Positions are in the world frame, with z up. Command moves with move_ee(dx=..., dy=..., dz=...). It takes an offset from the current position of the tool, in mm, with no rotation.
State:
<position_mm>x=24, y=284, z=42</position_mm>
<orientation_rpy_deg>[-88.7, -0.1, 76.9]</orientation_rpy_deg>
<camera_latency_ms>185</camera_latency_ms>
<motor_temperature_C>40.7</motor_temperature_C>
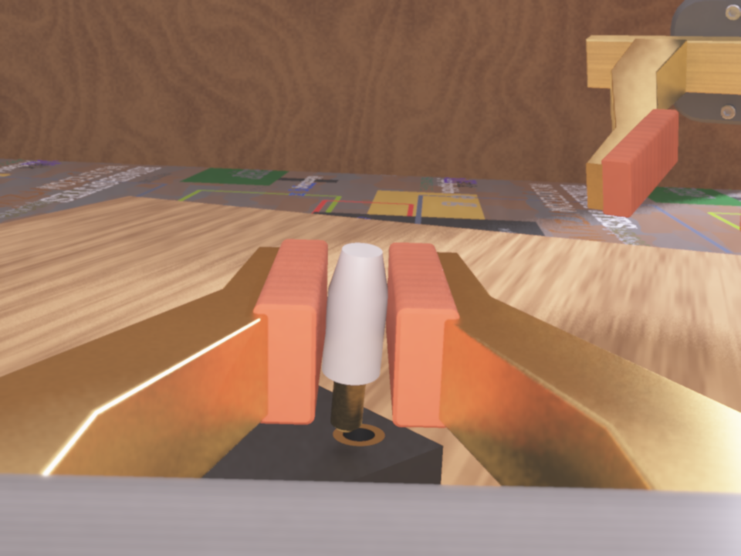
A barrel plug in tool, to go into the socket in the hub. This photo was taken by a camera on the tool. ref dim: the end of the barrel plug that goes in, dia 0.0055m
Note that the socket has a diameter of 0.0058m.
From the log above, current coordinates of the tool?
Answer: x=24, y=284, z=42

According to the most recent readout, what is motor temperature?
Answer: 40.7 C
